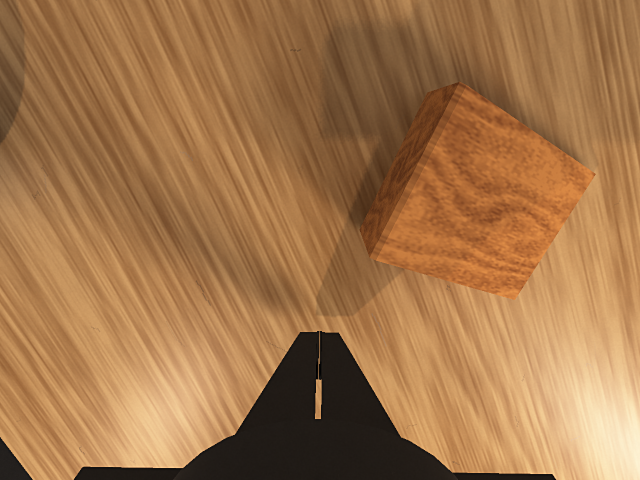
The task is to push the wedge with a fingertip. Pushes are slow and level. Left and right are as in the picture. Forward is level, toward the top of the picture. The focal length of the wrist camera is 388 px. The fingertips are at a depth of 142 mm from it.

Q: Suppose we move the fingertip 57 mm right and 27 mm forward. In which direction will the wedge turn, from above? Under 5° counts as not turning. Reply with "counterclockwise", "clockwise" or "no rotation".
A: counterclockwise
